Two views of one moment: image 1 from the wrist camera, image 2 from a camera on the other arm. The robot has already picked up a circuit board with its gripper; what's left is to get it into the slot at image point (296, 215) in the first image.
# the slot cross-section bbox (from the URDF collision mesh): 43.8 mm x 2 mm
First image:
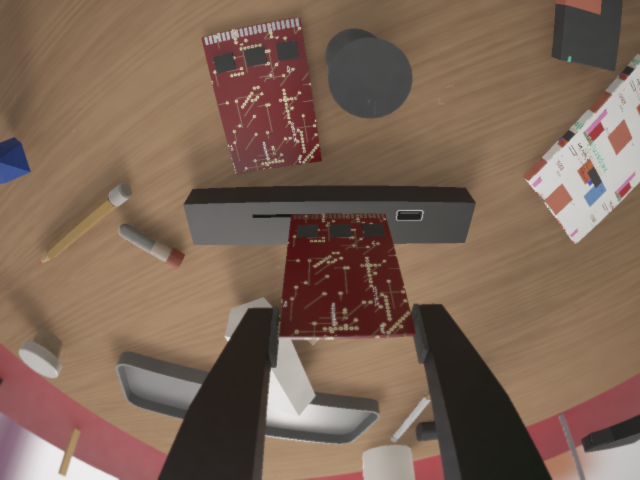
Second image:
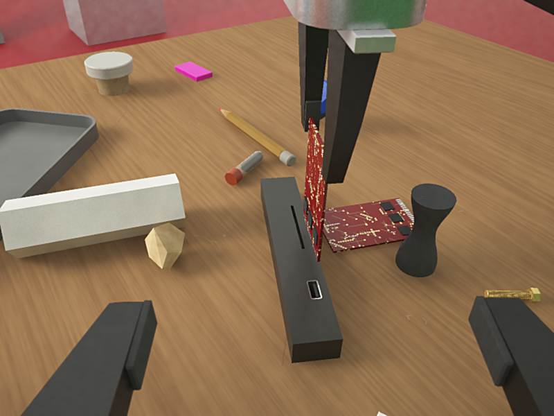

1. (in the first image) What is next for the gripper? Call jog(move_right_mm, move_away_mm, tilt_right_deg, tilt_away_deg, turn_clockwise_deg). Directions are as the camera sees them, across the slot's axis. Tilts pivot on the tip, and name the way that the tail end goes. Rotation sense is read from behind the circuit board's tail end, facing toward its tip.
jog(-19.6, 5.2, 0, 0, 0)
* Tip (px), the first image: (338, 215)
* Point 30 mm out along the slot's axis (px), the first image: (293, 255)
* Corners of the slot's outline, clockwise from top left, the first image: (252, 214), (342, 213), (342, 217), (252, 218)
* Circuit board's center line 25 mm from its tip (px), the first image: (341, 249)
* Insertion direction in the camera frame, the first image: [0.00, -0.61, 0.80]
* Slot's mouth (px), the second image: (297, 225)
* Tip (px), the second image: (311, 237)
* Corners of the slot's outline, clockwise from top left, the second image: (290, 205), (293, 205), (304, 248), (301, 248)
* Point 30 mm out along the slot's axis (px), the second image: (299, 188)
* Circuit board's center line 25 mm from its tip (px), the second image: (313, 204)
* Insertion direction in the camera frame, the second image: [-0.02, 0.79, 0.61]
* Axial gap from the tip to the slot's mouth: 7.0 mm
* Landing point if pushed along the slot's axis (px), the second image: (310, 245)
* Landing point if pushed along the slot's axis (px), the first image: (337, 207)
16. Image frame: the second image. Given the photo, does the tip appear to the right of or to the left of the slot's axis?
Right
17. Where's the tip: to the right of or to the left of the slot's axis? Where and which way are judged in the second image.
Right
